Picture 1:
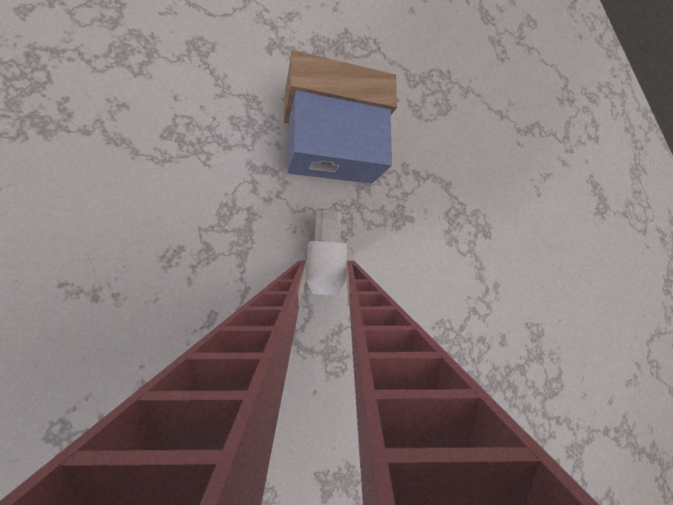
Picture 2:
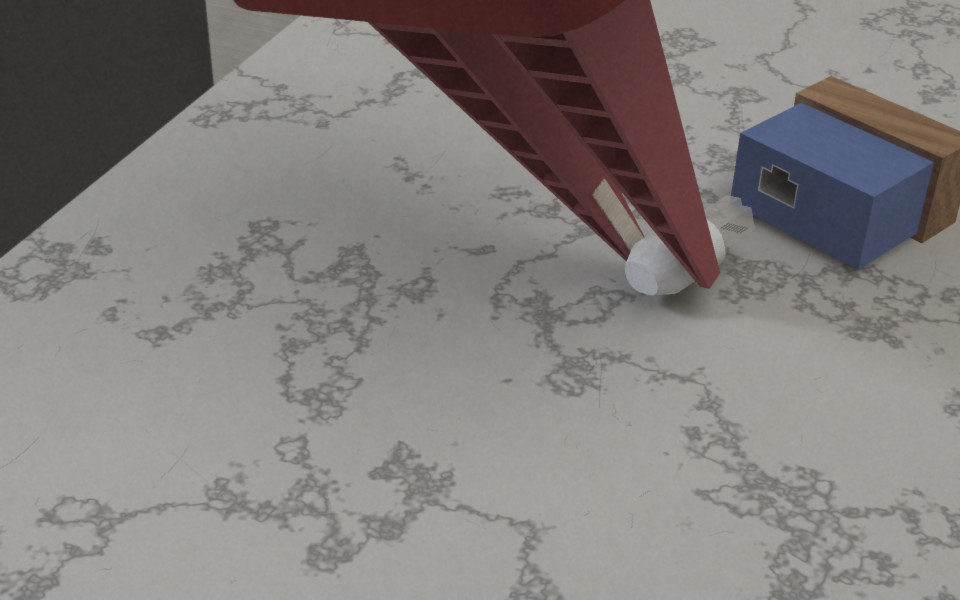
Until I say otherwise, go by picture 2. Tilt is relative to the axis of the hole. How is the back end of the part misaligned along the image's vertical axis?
Tilted down
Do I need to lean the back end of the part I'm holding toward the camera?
Yes.
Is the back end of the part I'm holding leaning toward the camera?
No.
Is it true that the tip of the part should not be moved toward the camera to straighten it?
Yes
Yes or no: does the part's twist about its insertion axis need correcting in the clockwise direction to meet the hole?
Yes
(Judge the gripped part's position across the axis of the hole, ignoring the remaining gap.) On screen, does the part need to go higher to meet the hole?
Yes
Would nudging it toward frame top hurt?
No
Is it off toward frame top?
No
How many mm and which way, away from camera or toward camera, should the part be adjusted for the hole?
2.4 mm away from the camera.
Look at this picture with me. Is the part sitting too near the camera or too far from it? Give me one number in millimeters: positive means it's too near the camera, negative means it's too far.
+2.4 mm
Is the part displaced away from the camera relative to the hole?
No
